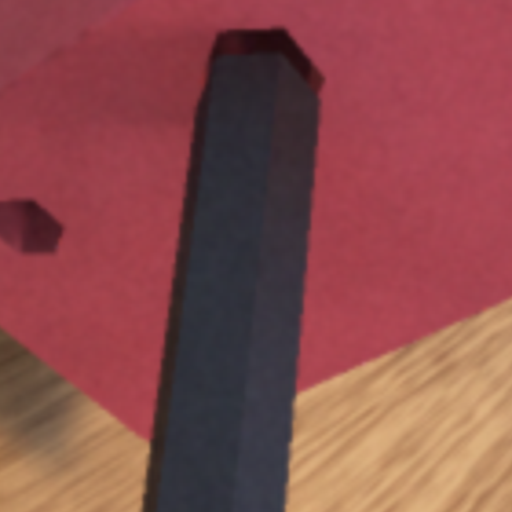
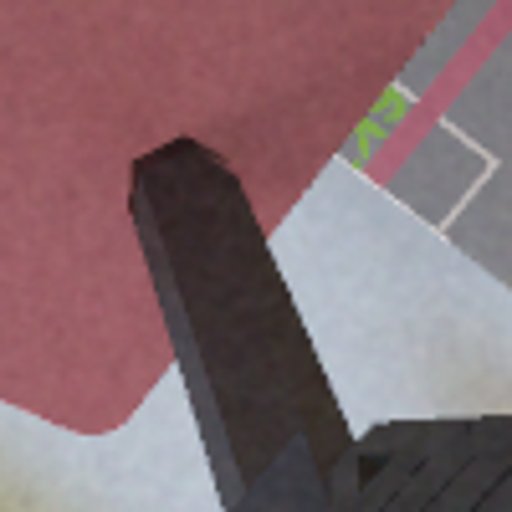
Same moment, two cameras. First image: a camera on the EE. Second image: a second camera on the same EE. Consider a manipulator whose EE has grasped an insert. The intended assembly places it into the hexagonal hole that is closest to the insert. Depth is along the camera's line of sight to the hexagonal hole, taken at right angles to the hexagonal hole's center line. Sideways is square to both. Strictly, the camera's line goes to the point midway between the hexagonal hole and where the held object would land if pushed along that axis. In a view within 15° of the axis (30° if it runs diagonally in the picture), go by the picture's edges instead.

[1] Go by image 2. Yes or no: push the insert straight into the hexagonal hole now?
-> Yes. It's lined up and straight, so guide it straight in.
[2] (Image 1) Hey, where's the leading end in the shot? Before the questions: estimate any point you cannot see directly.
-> (258, 101)
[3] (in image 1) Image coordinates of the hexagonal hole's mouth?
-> (261, 80)
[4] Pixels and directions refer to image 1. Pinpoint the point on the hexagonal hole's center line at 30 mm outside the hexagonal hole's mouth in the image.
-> (218, 349)
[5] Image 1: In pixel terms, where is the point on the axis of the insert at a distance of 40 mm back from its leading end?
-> (215, 484)
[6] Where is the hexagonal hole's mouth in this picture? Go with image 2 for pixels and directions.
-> (179, 186)
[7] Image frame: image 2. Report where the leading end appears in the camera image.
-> (184, 198)
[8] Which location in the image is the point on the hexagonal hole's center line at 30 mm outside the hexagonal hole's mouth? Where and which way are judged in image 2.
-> (254, 350)
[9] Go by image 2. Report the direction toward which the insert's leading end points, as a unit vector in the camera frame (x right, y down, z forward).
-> [-0.13, -0.67, 0.73]
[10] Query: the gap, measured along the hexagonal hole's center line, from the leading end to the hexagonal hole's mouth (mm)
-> 2.6 mm
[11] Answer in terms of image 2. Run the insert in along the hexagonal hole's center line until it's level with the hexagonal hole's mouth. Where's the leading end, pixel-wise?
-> (179, 186)
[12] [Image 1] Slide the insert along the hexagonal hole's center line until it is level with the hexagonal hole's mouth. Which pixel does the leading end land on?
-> (261, 80)
